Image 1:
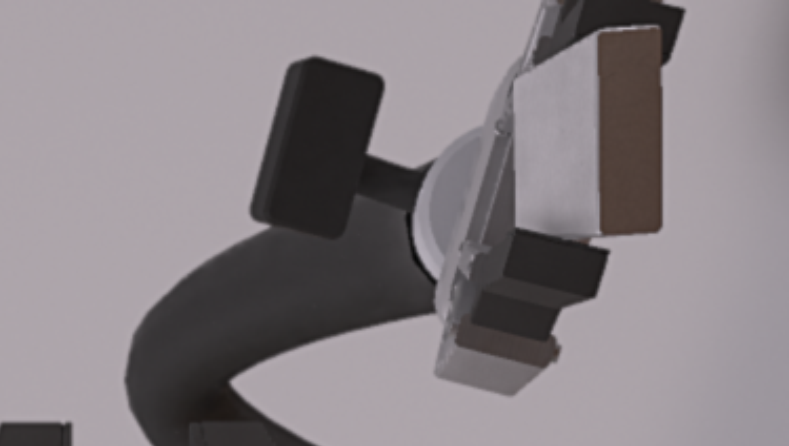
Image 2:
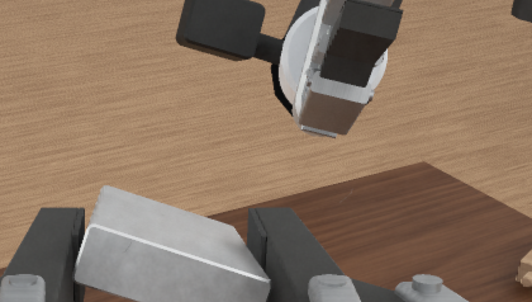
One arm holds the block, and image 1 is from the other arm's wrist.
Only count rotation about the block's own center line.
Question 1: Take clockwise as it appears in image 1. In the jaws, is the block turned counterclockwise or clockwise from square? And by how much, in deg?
18 degrees counterclockwise
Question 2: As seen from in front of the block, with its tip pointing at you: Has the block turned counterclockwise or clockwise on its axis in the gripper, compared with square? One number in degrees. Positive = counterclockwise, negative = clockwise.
18
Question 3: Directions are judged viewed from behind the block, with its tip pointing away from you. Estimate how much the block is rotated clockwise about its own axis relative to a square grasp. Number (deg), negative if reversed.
18
